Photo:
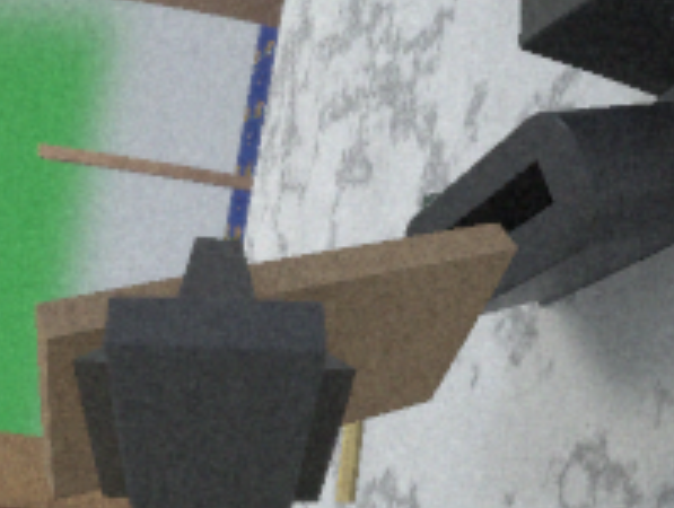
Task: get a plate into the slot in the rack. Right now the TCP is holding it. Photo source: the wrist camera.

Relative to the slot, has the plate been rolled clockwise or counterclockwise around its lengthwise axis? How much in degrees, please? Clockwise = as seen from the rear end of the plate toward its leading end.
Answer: counterclockwise, 26°
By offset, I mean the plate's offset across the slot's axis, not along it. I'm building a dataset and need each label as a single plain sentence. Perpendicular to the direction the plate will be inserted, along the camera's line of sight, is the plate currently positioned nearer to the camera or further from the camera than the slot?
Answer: It is positioned nearer to the camera.
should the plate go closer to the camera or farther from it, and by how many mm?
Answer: farther from the camera, 3.6 mm
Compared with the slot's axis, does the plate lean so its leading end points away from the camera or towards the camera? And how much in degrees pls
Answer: away, 5°
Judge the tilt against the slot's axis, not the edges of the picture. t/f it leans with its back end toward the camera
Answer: true
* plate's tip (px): (462, 319)
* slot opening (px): (481, 226)
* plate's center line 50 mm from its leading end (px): (243, 370)
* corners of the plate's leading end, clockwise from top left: (498, 222), (518, 247), (431, 401), (416, 377)
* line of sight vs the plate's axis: 53°
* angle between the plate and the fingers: 68°
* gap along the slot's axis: 12.3 mm
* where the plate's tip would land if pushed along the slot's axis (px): (509, 308)
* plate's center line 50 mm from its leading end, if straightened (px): (237, 376)
